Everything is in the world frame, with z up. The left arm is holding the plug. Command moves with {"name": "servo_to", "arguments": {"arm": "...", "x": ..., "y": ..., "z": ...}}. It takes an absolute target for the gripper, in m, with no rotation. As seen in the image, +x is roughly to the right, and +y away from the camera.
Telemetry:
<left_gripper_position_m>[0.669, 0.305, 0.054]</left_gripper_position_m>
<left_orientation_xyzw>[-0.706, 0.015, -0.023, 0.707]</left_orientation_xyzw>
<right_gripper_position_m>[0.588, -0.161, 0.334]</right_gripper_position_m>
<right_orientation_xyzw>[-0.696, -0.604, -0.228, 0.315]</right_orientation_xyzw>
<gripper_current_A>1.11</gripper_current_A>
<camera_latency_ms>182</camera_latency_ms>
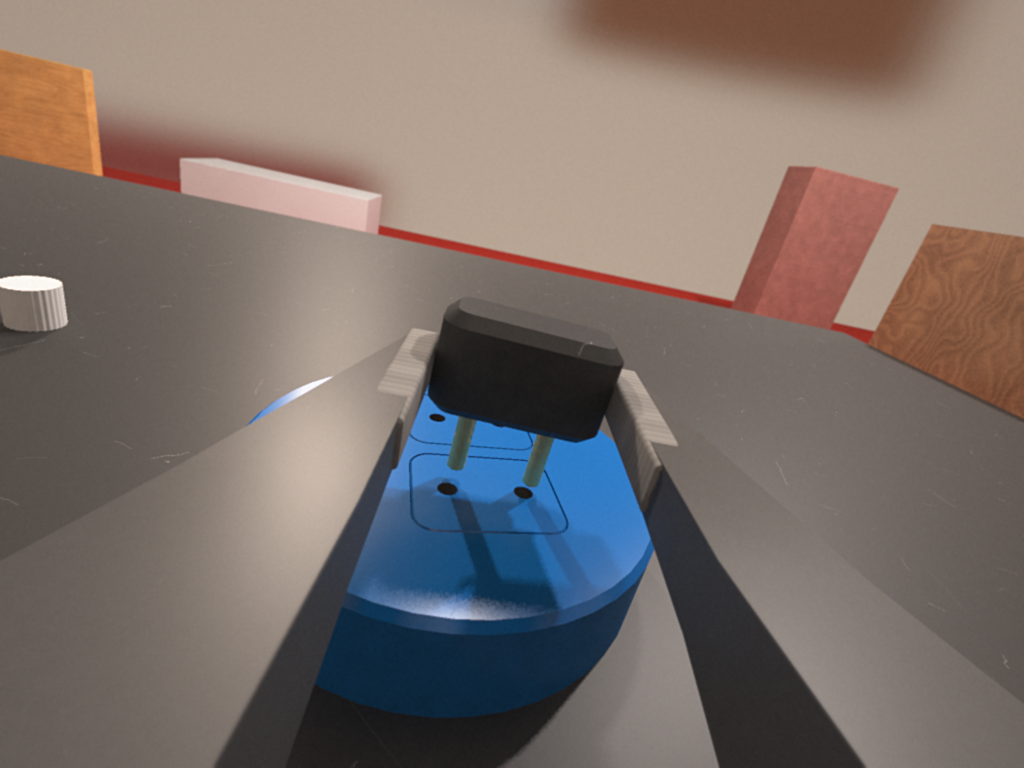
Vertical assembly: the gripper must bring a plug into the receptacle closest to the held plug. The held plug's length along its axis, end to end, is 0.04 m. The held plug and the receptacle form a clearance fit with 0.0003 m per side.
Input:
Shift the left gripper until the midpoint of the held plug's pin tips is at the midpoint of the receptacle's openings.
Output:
{"name": "servo_to", "arguments": {"arm": "left", "x": 0.668, "y": 0.302, "z": 0.051}}
